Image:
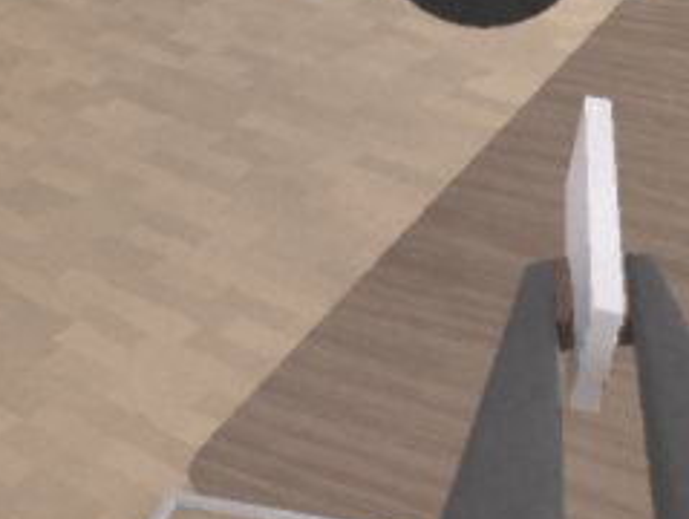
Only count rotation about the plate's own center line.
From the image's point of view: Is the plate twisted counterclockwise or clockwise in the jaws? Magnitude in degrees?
15 degrees clockwise

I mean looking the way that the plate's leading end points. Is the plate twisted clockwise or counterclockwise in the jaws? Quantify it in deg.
15 degrees clockwise
